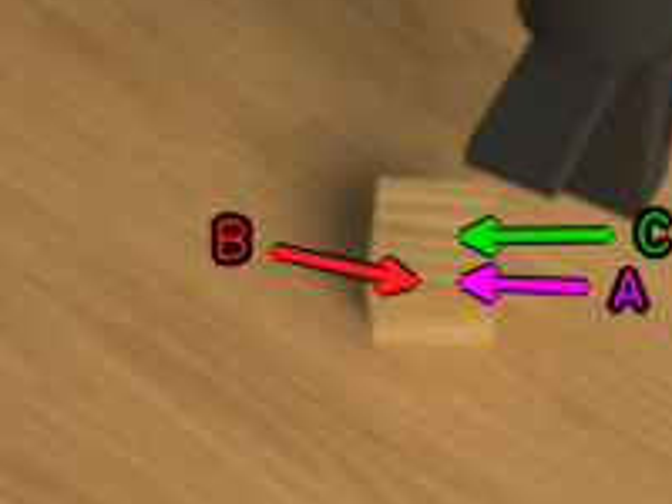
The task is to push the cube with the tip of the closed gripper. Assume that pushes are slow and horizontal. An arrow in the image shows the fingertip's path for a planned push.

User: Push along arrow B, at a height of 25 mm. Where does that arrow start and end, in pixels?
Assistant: From (276, 251) to (410, 281)

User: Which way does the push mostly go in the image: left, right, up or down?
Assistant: right

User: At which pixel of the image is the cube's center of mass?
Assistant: (436, 264)

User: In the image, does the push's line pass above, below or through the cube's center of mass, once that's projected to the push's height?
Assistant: Below it

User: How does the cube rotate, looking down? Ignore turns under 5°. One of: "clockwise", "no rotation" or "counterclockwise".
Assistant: counterclockwise
